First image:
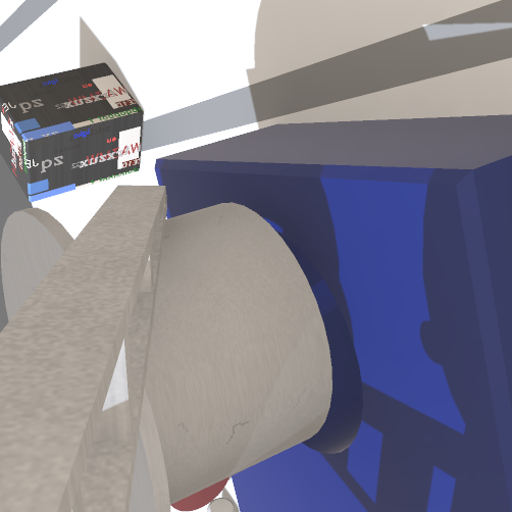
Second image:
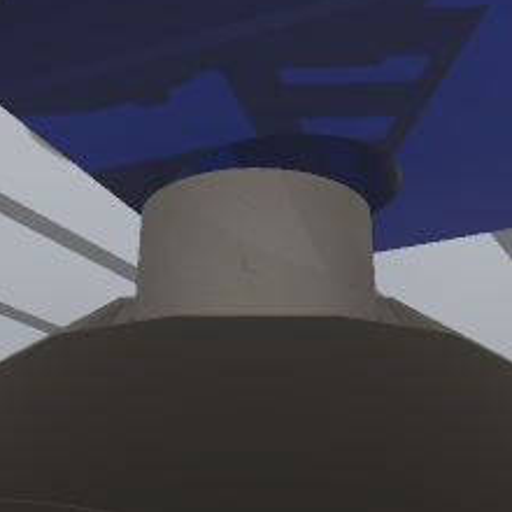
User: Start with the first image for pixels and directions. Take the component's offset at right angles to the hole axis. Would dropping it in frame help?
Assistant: Yes
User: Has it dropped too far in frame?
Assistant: No
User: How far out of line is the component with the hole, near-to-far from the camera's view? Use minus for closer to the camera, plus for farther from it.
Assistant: -3.9 mm
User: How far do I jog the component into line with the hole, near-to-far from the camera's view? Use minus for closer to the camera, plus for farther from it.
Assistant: +3.9 mm
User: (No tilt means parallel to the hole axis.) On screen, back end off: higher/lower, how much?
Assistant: Higher, 2°
